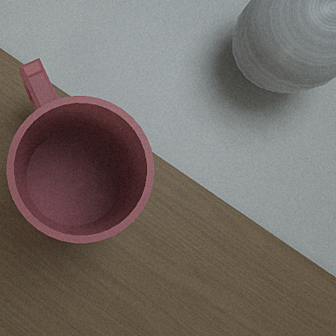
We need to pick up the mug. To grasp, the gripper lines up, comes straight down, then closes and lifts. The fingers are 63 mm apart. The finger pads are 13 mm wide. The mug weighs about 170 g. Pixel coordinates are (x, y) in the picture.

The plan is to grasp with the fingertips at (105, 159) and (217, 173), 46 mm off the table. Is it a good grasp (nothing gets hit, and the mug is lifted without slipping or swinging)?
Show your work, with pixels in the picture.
Way in: clear.
The fingers overlap it by 32 mm from their tips.
Width at the pads: 5 mm
Once gripped, the pads press on it about 10° from head-on.
Weight: about 170 g
Center of mass: (71, 164), 35 mm horizontally from the middle of where it's gripped
The pads can hold that.
Answer: Yes
